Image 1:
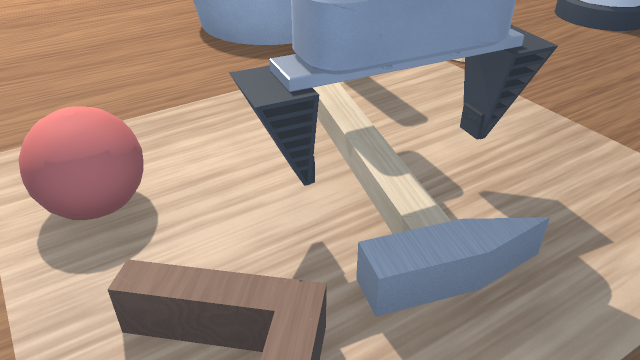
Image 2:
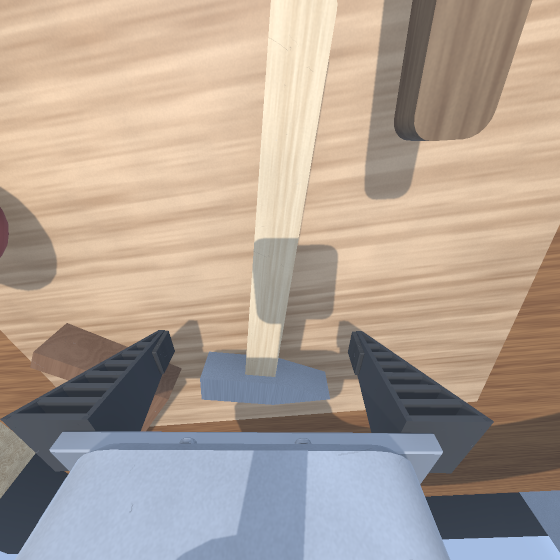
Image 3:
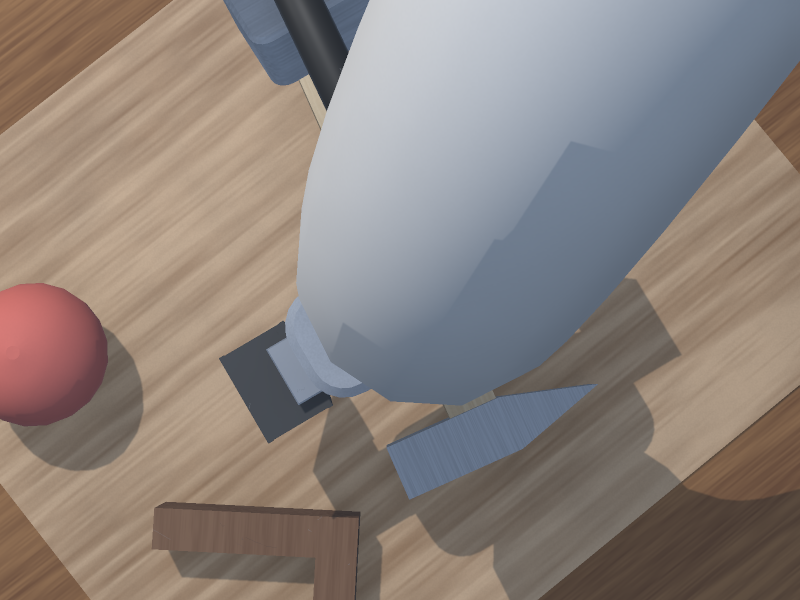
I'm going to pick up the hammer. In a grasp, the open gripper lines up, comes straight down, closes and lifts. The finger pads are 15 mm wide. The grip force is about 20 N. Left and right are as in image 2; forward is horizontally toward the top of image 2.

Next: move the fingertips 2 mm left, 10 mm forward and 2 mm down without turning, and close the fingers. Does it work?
No
